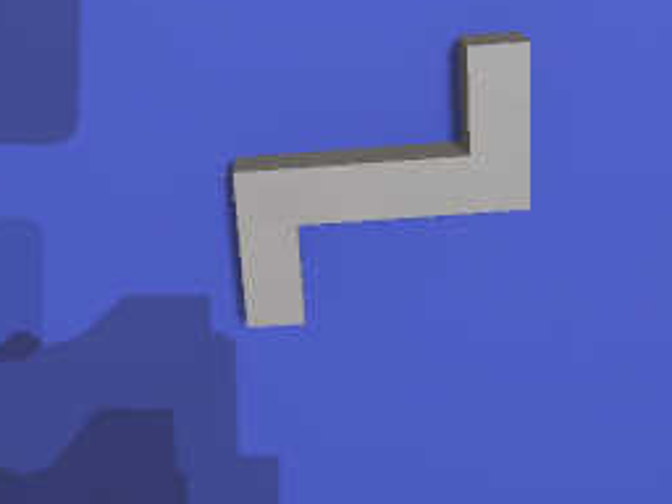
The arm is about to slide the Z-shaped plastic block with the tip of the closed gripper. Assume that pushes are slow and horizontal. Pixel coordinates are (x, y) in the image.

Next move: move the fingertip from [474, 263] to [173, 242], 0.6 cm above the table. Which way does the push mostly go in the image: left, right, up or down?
left

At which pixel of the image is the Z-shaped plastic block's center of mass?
[380, 182]

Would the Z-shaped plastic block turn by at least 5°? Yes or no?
Yes
